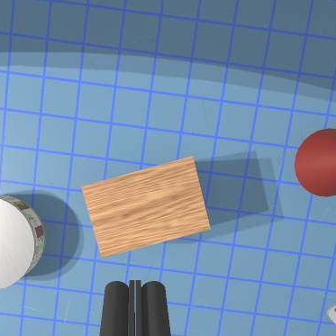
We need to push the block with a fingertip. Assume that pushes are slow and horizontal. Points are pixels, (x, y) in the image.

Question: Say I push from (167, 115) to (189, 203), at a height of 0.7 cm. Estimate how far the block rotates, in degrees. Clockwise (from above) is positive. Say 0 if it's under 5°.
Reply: 60
